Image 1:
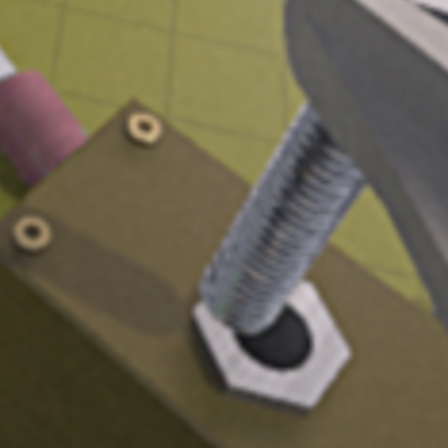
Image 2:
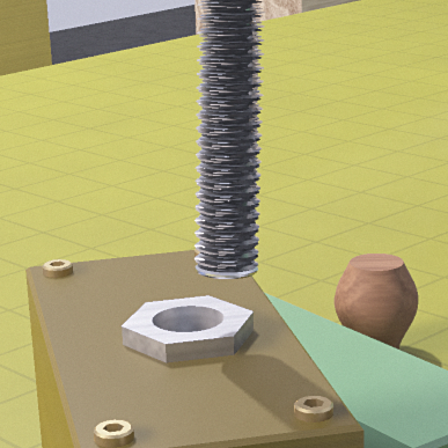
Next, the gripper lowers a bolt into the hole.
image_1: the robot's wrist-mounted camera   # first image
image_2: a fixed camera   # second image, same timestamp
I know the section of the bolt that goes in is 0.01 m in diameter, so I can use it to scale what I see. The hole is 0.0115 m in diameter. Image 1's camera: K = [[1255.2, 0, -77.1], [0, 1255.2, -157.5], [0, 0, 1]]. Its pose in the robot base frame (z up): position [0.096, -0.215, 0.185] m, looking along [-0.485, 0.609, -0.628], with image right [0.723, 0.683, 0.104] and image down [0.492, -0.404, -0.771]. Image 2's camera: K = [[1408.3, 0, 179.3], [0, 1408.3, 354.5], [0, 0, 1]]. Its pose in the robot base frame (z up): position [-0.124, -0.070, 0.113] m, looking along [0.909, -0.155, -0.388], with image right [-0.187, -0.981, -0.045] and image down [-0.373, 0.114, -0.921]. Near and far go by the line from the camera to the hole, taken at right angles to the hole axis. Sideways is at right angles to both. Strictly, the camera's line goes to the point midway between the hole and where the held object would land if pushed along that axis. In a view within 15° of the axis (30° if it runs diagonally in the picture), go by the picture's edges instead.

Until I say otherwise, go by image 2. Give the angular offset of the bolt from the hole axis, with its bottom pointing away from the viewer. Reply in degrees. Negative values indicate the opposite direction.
-5.0

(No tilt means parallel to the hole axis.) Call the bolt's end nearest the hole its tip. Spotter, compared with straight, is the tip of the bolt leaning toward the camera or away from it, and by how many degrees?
Toward the camera, 5.0°

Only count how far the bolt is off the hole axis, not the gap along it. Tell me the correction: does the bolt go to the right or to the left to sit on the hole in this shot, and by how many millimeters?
To the left, 6.3 millimeters

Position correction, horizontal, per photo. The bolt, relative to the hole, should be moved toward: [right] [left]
Left

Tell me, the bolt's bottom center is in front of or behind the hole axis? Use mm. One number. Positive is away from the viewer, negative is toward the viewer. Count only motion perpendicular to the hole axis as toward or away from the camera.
-3.7

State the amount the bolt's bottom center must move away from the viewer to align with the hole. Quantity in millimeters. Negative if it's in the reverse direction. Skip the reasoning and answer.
3.7
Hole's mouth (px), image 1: (271, 332)
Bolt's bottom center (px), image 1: (237, 298)
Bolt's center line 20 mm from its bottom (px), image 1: (285, 222)
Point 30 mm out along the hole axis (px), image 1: (340, 201)
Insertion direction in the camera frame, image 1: [-0.10, 0.77, 0.63]
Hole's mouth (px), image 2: (187, 318)
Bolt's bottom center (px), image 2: (226, 271)
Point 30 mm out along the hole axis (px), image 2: (179, 132)
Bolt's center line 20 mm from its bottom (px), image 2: (228, 141)
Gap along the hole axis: 8.9 mm
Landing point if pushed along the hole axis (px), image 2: (228, 325)
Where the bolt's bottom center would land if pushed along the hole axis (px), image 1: (220, 333)

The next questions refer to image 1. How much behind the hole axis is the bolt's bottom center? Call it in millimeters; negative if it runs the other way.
-4.6
